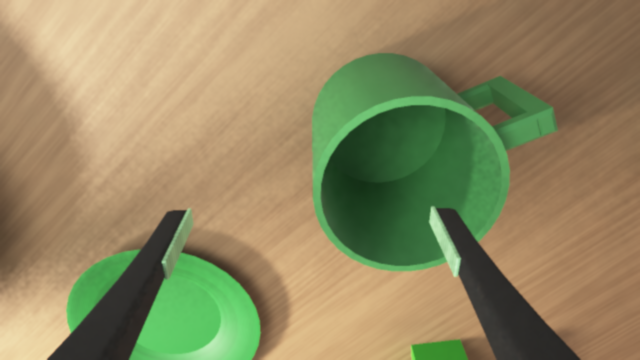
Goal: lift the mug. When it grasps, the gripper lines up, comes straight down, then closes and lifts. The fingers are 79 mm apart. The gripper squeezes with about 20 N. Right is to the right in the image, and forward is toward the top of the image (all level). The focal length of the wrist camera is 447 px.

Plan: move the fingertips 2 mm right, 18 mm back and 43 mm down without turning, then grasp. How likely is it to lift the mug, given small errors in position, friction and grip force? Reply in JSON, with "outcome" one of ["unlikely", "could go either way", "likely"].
{"outcome": "unlikely"}
